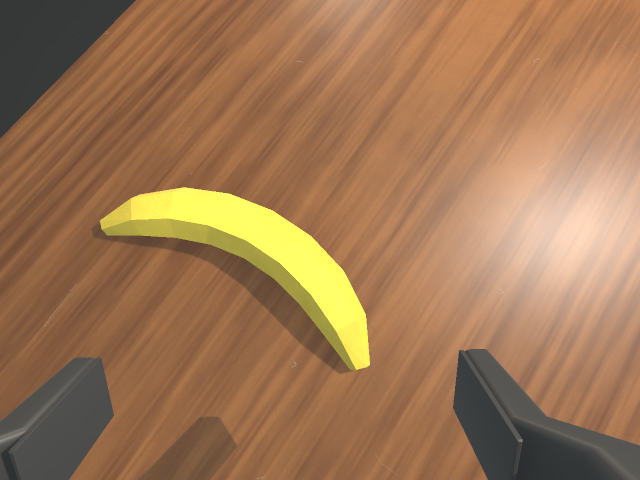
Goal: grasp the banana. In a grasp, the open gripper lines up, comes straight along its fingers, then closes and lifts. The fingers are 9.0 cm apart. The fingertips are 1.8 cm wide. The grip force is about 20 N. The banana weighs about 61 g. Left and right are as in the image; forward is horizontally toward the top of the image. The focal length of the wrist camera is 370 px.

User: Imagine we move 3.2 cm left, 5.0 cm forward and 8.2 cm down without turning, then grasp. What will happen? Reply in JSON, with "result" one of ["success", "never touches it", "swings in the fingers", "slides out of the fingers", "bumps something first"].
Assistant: {"result": "bumps something first"}

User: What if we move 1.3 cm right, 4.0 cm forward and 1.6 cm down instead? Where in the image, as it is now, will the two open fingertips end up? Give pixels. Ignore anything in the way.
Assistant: (192, 248) and (468, 243)

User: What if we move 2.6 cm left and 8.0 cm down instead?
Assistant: (147, 359) and (339, 355)
